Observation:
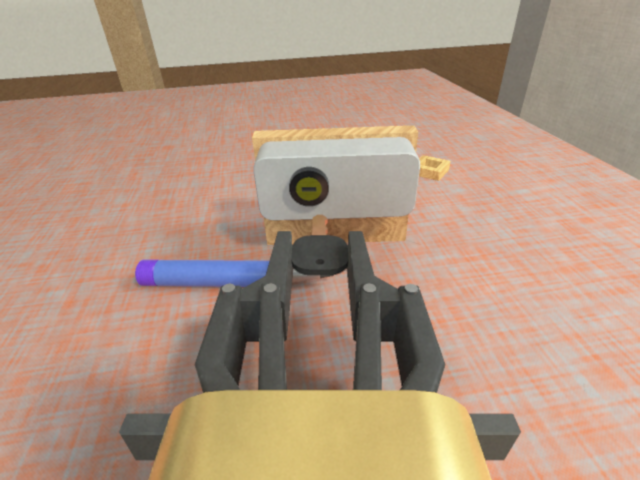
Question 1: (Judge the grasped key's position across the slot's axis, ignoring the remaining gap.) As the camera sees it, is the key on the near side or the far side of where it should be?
the far side
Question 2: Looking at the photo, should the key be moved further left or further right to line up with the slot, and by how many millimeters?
Further left, 6.2 mm
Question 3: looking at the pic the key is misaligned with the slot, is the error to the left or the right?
to the right
